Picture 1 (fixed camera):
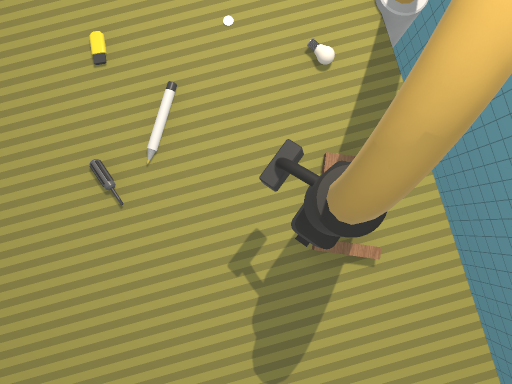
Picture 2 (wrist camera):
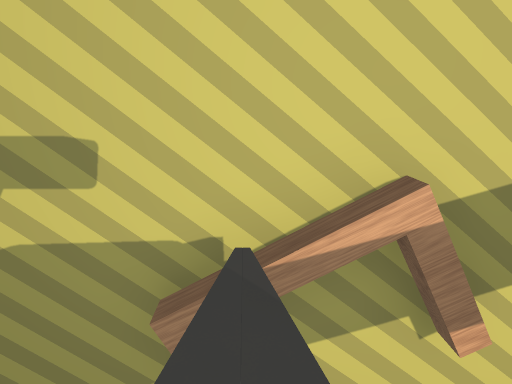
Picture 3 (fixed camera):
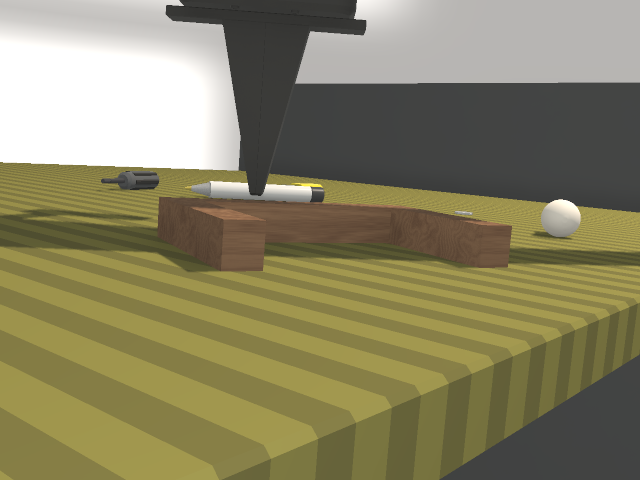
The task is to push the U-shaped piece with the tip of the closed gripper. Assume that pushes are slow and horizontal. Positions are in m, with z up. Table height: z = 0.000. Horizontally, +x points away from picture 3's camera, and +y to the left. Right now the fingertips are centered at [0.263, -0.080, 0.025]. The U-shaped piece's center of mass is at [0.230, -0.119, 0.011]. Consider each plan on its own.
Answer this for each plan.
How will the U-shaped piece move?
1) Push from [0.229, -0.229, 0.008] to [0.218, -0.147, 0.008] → It slides, and turns clockwise by about 10° (seen from above).
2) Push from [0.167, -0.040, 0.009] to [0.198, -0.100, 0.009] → It slides, and turns counterclockwise by about 5° (seen from above).
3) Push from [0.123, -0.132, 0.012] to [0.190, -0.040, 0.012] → It slides, and turns clockwise by about 30° (seen from above).
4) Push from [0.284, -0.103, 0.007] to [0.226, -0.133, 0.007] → It slides, and turns clockwise by about 20° (seen from above).
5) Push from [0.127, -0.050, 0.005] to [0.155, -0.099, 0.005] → It slides, and turns counterclockwise by about 10° (seen from above).
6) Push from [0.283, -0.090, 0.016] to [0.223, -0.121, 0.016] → It slides along with almost no turn.
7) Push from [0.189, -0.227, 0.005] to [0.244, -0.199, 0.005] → It slides, and turns counterclockwise by about 20° (seen from above).
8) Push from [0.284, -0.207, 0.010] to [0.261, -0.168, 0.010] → It slides along with almost no turn.
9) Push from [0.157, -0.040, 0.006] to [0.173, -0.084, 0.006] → It slides, and turns counterclockwise by about 10° (seen from above).
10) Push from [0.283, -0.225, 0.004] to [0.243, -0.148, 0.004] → It slides along with almost no turn.
